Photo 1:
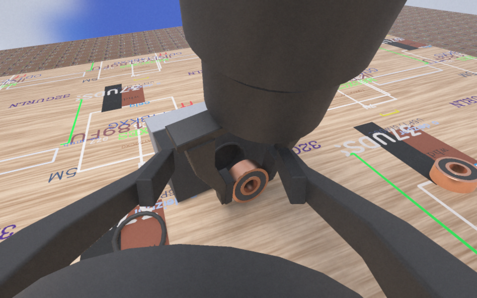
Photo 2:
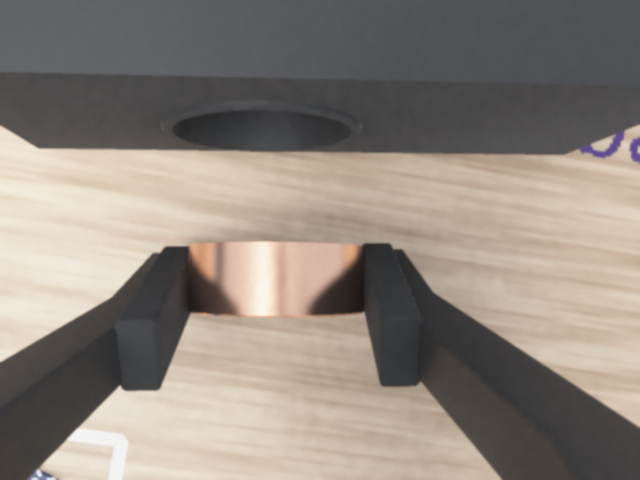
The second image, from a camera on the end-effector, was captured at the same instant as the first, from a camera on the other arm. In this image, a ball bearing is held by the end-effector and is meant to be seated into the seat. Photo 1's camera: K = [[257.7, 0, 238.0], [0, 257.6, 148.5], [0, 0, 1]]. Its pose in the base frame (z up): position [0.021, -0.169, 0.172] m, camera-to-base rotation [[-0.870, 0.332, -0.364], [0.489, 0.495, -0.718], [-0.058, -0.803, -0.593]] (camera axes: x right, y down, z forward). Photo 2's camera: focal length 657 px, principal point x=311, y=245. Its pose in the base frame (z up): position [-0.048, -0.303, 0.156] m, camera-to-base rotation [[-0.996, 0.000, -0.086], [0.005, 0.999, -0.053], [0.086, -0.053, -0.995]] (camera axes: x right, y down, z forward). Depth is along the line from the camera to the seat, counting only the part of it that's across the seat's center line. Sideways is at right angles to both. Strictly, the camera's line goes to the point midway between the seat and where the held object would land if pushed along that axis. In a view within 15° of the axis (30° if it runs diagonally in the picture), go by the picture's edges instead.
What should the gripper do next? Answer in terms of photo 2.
Move the ball bearing 2.9 mm left and 2.5 mm closer to the camera. Then push it straight in.
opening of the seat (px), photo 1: x=227, y=161
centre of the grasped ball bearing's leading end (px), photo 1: x=242, y=176
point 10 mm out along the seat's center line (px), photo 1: x=232, y=167
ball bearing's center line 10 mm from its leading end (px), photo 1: x=249, y=183
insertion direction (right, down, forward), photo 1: [-0.49, -0.49, 0.72]
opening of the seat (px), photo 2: x=262, y=133
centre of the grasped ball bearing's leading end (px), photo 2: x=277, y=246
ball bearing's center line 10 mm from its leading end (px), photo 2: x=276, y=297
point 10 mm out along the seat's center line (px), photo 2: x=262, y=184
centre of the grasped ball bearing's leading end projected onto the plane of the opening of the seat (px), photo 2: x=276, y=136
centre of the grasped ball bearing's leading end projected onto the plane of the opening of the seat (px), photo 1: x=230, y=162
